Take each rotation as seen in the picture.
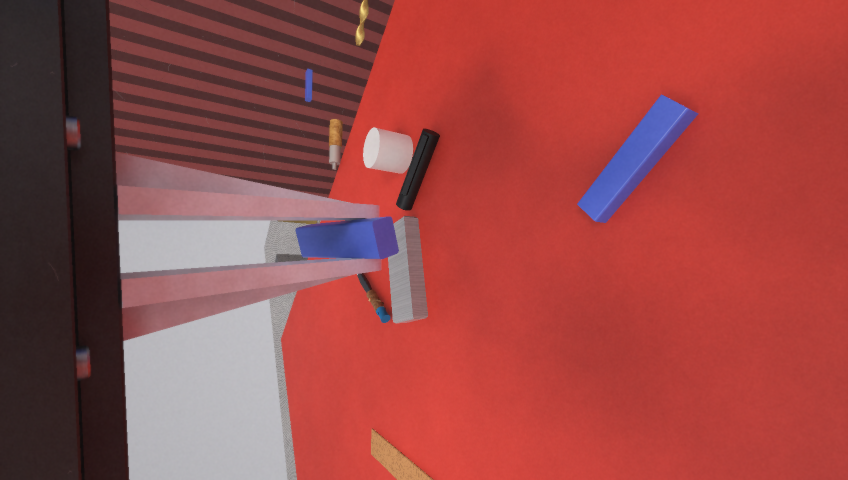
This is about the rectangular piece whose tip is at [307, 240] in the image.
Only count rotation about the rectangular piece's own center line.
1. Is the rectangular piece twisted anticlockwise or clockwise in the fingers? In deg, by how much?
Anticlockwise, 13°

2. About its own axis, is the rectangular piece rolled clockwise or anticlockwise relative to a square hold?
Anticlockwise
